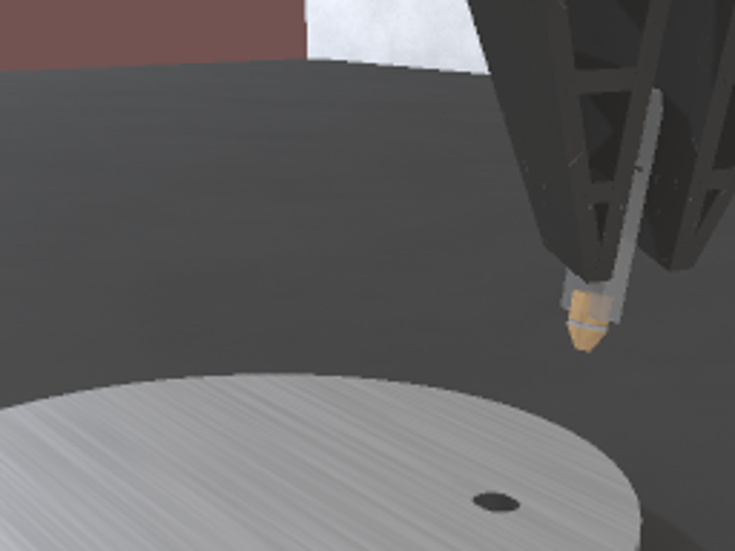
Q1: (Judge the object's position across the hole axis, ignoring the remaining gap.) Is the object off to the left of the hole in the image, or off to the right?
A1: It's off to the right.
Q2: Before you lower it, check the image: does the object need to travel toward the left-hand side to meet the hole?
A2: Yes
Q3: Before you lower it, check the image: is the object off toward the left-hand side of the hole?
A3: No
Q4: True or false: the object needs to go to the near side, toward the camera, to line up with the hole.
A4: True
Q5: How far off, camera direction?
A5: 2 mm too far from the camera.
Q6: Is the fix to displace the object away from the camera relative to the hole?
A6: No
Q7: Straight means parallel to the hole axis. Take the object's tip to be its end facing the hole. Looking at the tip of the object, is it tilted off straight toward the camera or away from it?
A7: Toward
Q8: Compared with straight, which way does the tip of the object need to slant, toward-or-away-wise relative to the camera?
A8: Away from the camera
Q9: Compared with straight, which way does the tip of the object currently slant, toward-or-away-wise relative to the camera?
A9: Toward the camera
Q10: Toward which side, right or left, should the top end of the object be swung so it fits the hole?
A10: left
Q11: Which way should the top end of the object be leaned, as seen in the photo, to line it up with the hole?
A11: Left
